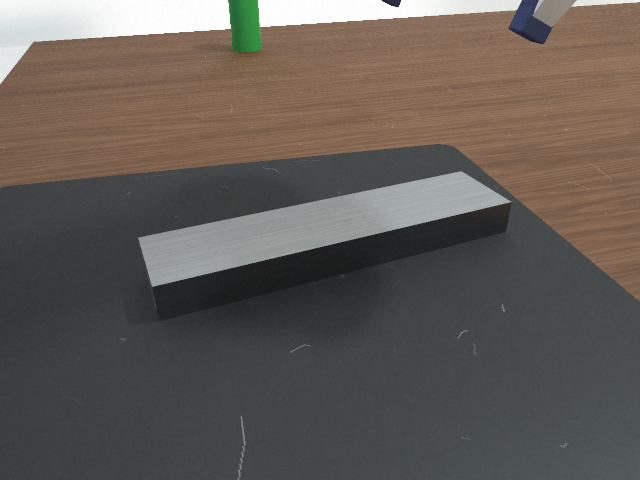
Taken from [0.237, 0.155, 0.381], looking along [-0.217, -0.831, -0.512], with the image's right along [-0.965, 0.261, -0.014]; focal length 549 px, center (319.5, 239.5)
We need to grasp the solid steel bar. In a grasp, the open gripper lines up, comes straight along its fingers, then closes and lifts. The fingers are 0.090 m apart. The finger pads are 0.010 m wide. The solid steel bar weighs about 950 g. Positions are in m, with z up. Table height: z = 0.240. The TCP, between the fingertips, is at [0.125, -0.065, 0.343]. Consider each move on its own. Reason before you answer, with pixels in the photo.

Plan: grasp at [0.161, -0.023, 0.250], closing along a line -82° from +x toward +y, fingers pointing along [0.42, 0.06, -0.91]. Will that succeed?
Open fingertips: [342, 224] and [451, 335]
Their height above the table: 0.010 m
Way in: a finger hits the solid steel bar at [358, 208].
Answer: No.

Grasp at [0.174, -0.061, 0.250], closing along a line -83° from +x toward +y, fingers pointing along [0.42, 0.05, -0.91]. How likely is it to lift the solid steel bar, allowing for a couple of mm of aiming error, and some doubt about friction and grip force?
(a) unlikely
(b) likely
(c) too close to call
Open fingertips: [300, 194] and [376, 283]
Their height above the table: 0.010 m
Way in: clear.
The fingers overlap it by 0.010 m from their tips.
Width at the pads: 0.040 m
Once gripped, the pads press on it head-on.
Weight: about 950 g
Center of mass: [333, 234]
The pads can hold that.
Answer: b
